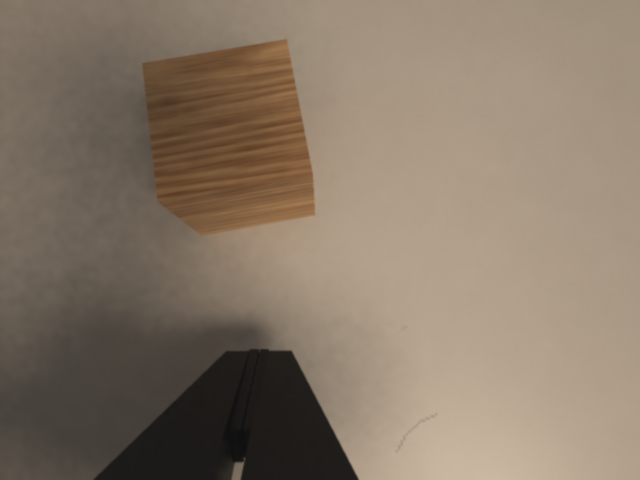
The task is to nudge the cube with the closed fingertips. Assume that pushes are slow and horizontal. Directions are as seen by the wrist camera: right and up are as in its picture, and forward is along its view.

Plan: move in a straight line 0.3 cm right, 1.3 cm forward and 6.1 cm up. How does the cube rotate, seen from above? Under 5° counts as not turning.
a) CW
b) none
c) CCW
c

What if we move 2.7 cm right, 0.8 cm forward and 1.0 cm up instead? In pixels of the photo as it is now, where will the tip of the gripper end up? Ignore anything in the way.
[362, 317]

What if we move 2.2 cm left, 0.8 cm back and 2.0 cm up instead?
[161, 288]

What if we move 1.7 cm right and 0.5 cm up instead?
[327, 342]

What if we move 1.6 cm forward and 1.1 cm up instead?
[268, 309]
